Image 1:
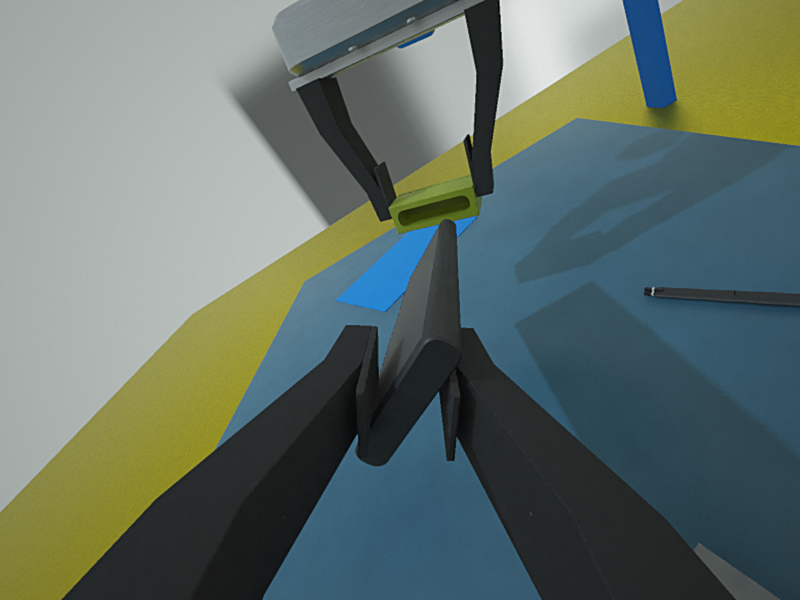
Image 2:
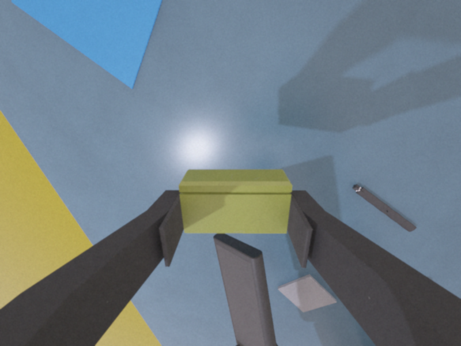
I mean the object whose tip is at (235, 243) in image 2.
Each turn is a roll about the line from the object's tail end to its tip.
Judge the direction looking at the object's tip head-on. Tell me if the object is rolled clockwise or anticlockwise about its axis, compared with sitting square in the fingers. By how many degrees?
anticlockwise, 26 degrees
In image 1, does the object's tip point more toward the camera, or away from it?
away
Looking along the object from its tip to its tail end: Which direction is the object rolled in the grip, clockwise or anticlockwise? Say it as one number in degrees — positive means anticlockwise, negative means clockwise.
26
